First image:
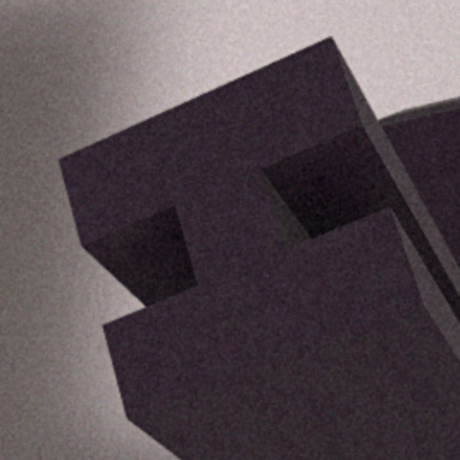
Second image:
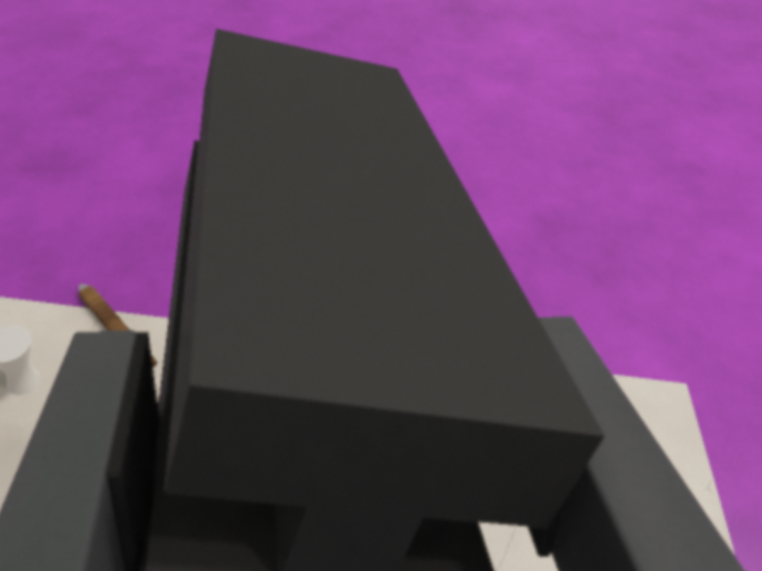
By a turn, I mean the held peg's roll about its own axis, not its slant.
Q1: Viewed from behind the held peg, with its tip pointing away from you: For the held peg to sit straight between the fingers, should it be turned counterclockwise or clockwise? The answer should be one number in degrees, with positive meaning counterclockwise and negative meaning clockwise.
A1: 14
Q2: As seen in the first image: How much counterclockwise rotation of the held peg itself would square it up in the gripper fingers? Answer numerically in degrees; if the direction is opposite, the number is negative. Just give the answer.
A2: -14
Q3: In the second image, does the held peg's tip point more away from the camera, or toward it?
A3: Away
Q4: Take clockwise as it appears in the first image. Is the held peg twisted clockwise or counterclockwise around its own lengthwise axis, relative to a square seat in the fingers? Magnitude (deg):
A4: Counterclockwise, 14°
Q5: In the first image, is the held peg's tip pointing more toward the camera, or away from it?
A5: Toward
